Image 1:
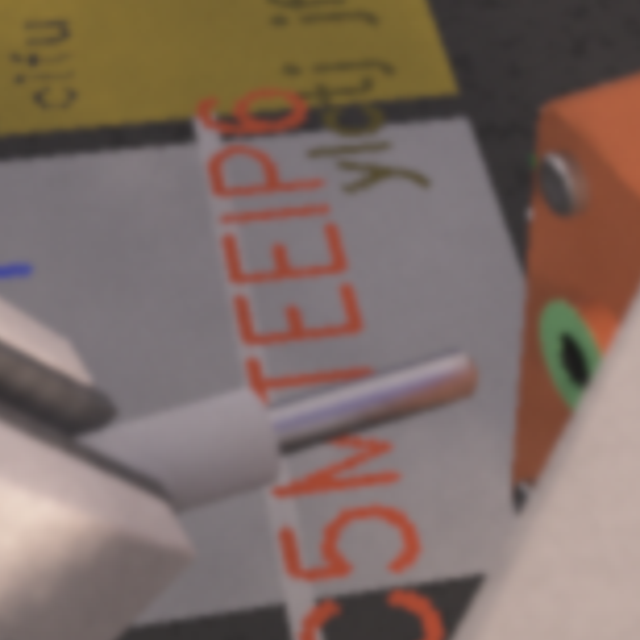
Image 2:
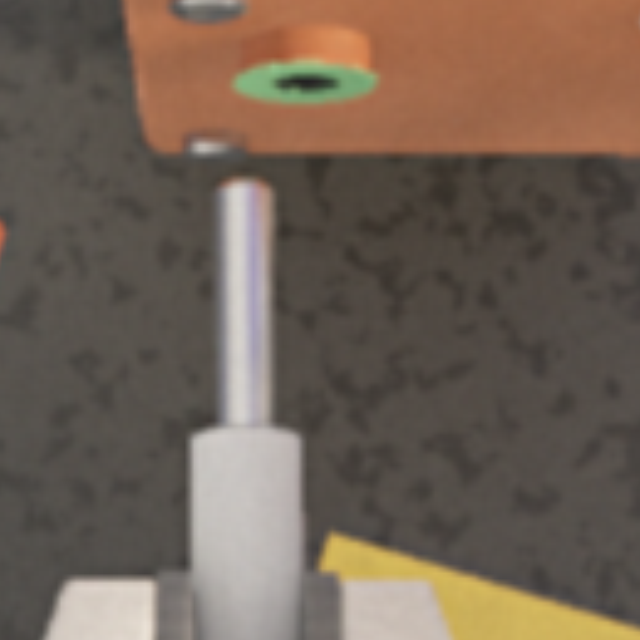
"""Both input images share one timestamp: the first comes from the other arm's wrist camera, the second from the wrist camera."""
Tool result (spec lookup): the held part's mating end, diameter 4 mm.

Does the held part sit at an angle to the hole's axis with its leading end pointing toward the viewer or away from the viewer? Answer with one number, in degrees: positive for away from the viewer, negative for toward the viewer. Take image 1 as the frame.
3.7

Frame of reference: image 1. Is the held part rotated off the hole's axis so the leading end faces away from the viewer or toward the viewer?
Away

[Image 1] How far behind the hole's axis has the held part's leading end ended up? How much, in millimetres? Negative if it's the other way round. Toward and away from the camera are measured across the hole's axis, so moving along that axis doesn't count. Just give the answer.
4.2

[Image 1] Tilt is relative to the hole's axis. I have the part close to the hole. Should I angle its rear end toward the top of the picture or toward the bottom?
Bottom

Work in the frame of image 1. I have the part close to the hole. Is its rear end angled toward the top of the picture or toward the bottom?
Top
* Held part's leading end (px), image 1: (468, 371)
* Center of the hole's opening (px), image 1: (573, 360)
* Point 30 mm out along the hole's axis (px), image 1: (217, 497)
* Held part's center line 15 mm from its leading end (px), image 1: (295, 424)
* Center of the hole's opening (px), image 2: (305, 82)
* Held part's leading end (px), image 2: (243, 185)
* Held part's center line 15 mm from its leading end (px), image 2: (245, 397)
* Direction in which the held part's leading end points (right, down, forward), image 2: [-0.01, -0.99, 0.12]
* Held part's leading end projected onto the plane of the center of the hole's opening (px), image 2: (242, 90)
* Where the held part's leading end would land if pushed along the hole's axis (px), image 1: (543, 343)

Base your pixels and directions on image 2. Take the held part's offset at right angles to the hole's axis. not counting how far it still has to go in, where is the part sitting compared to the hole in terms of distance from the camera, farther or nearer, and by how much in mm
farther, 1.7 mm

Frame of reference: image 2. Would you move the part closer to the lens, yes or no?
Yes

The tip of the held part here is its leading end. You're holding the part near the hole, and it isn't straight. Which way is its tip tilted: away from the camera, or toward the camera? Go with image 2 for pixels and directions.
away

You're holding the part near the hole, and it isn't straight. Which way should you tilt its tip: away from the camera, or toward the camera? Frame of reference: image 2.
toward

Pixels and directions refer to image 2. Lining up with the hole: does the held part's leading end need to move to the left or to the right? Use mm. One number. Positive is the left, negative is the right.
-4.3
